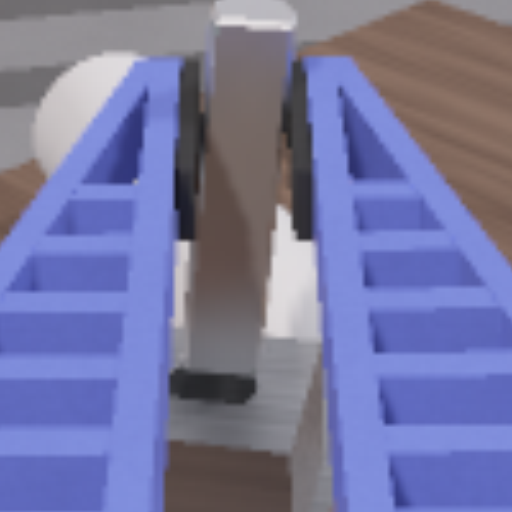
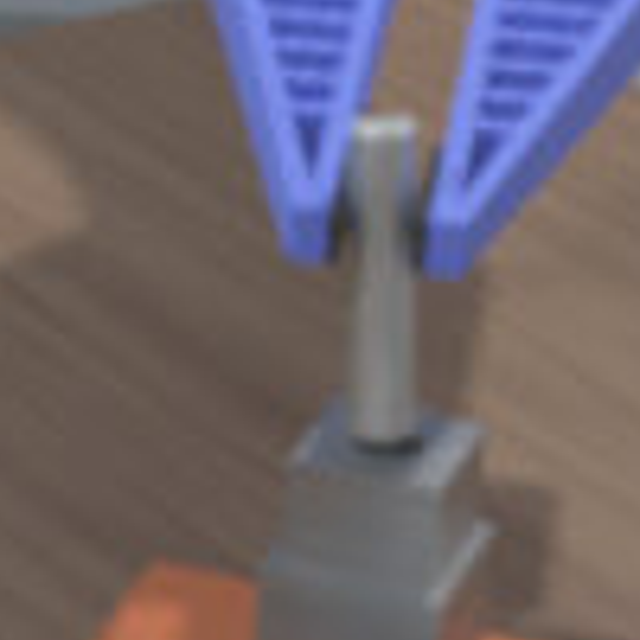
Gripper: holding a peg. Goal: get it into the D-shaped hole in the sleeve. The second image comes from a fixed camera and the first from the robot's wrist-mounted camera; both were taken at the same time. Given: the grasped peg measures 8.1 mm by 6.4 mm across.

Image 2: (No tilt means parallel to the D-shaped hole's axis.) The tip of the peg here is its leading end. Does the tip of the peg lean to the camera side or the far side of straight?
It leans to the camera side, by 6°.

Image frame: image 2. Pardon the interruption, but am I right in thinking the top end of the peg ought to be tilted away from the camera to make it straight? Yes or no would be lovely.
No

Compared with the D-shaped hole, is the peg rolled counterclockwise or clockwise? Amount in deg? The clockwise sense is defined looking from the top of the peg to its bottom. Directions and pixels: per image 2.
Counterclockwise, 11 deg

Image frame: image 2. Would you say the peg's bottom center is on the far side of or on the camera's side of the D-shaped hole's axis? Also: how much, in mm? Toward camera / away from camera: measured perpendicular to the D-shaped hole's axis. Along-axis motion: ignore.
Camera's side, 1 mm

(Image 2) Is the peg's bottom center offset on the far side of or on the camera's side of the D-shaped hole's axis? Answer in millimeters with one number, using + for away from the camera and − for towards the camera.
-1

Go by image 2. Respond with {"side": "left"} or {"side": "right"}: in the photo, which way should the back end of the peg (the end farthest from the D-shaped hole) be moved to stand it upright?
{"side": "right"}

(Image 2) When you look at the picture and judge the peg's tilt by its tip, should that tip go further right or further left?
The tip should go further left.
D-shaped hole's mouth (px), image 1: [211, 384]
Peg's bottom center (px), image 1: [220, 361]
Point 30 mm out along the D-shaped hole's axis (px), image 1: [206, 109]
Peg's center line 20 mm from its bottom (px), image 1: [236, 192]
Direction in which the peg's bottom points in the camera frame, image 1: [-0.07, 0.92, 0.38]
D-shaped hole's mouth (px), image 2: [388, 441]
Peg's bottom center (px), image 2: [381, 430]
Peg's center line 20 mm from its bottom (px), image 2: [382, 278]
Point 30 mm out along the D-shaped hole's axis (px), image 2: [410, 223]
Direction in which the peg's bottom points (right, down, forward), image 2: [0.08, 0.92, 0.38]
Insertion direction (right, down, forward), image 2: [0.02, 0.87, 0.50]
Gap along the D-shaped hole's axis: 2 mm
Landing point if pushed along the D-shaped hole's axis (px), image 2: [380, 444]
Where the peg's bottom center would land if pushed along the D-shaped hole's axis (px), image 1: [220, 378]
